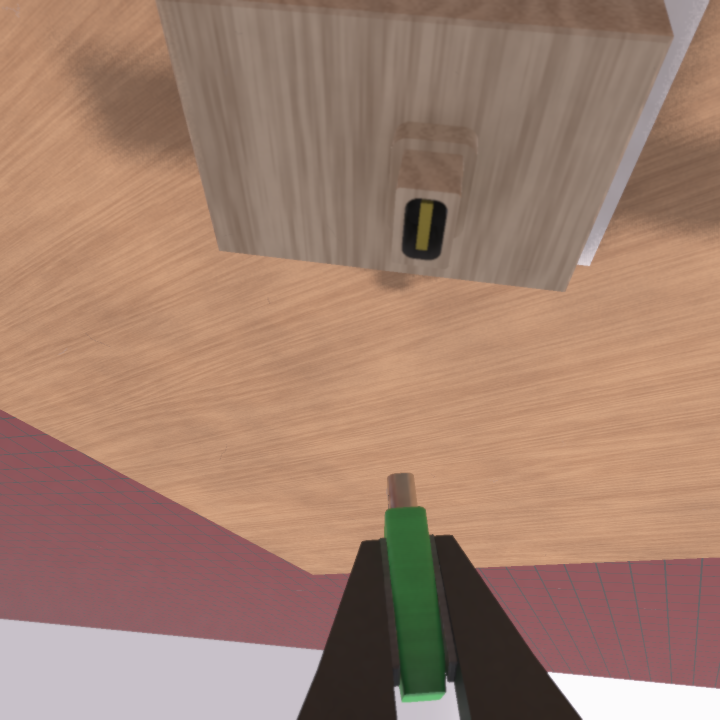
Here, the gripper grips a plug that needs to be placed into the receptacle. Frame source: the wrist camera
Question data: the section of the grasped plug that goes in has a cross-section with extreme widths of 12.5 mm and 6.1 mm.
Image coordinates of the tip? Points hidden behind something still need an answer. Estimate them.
(399, 483)
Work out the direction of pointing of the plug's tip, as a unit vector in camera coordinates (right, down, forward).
[-0.06, -0.82, 0.57]
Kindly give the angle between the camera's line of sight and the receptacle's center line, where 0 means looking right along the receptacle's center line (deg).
42
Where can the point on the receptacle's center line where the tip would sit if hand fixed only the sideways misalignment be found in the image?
(412, 309)
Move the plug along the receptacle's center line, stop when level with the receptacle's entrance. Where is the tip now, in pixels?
(407, 420)
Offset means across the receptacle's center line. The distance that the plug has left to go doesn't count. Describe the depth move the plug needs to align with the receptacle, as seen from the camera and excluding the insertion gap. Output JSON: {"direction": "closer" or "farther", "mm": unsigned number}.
{"direction": "closer", "mm": 62.5}
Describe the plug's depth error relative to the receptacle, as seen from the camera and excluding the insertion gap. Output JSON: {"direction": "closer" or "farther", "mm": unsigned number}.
{"direction": "farther", "mm": 62.5}
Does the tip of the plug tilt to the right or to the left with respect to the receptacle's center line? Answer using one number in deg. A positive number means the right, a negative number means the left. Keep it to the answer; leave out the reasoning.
-13
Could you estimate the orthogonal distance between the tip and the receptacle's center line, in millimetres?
62.6
